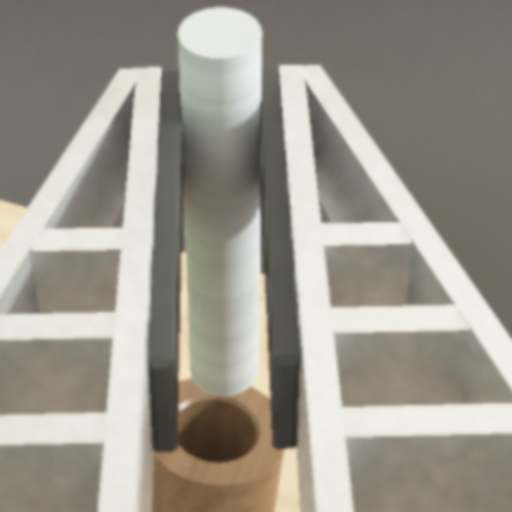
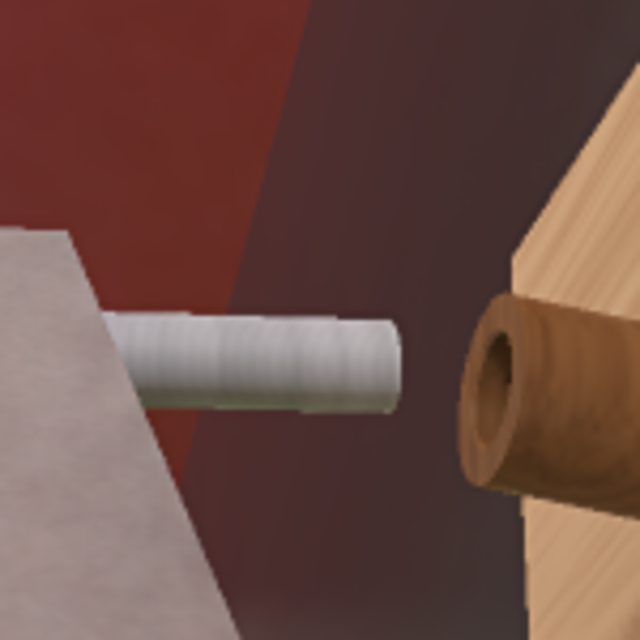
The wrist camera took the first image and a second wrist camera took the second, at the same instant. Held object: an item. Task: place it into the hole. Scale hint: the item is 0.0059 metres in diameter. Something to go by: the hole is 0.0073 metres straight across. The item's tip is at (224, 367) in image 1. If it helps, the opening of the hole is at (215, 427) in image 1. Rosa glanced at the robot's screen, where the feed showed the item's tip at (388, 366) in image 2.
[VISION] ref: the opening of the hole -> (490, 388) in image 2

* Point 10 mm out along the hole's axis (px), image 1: (227, 336)
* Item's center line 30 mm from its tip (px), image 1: (220, 91)
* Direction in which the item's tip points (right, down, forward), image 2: [1.00, 0.04, 0.06]
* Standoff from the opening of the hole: 7 mm
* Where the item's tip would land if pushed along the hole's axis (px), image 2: (490, 388)
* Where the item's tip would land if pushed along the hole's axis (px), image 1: (215, 428)
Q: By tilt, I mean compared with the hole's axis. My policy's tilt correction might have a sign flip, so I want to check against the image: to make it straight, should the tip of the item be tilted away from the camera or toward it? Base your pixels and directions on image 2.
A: The tip should be tilted toward the camera.
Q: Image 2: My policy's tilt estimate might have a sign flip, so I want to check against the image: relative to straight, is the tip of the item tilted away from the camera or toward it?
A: The tip is tilted away from the camera.
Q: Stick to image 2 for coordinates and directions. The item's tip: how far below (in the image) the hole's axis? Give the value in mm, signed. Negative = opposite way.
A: 0
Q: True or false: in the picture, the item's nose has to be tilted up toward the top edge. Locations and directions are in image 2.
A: False
